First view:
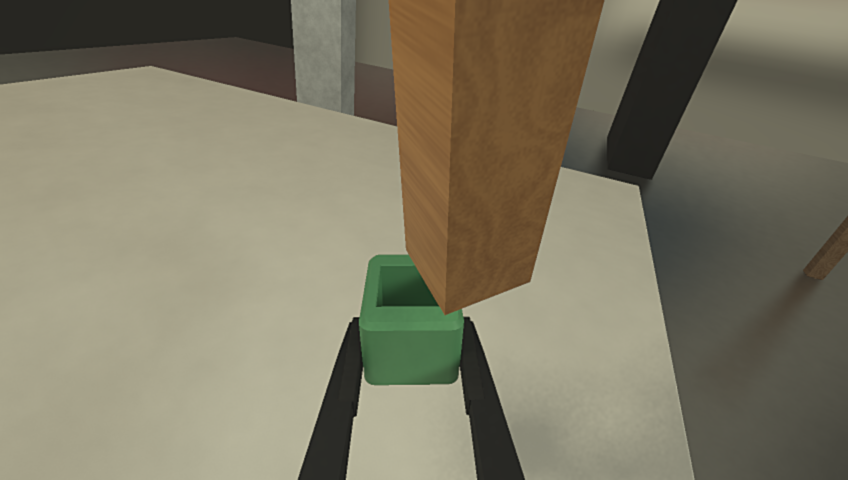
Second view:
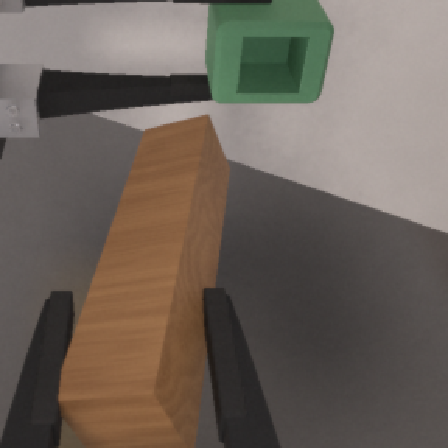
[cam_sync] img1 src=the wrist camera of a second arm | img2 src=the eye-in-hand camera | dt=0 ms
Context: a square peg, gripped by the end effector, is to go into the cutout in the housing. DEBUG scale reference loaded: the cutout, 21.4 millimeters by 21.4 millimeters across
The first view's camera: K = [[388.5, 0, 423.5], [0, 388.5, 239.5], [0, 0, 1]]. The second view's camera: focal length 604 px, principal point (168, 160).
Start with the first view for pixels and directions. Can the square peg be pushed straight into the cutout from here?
Not yet. Tilt the square peg's back end 11.9° to the far side, pivoting on its tip. Twist it 22.7° clockwise, as seen from its back end. Move the square peg 1.4 cm left and 2.9 cm to the far side. Then slide it straight in.
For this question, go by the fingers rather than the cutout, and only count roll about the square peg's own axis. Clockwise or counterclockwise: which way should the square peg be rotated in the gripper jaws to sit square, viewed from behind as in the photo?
Clockwise
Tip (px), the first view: (465, 265)
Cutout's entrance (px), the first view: (411, 283)
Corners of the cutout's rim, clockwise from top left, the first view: (380, 265), (441, 264), (446, 305), (376, 306)
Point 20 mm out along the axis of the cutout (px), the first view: (411, 231)
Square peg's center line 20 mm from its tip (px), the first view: (471, 193)
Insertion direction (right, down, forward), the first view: [-0.02, 0.85, 0.53]
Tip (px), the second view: (187, 149)
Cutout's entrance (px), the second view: (272, 66)
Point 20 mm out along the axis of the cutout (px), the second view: (284, 99)
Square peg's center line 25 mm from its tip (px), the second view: (175, 201)
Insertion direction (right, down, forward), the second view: [-0.05, -0.63, 0.78]
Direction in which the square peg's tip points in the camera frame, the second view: [0.16, -0.58, 0.80]
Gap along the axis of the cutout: 2.9 cm
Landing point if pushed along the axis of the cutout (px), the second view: (181, 98)
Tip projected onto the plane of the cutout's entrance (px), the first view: (457, 353)
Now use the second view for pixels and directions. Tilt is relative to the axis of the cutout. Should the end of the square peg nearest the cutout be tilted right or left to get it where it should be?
left
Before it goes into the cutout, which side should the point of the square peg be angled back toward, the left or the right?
It should be angled back toward the left.
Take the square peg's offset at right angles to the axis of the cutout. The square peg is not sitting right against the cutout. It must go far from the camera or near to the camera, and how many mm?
Near to the camera, by 4 mm.
